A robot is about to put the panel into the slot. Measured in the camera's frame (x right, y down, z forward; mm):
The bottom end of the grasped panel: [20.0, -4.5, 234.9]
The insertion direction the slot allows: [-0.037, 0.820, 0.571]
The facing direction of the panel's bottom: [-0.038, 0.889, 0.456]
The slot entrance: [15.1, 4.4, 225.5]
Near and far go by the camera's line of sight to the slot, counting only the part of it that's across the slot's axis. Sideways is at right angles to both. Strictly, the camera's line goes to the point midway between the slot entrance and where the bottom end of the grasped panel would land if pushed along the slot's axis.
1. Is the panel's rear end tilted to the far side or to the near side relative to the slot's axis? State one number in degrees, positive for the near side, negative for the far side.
-8

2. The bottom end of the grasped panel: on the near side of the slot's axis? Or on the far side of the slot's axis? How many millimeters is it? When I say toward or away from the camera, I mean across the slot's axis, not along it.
far side, 13.2 mm

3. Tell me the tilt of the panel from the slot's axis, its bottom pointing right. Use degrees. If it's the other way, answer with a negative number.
1

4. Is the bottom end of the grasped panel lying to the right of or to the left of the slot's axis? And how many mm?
right, 3.3 mm
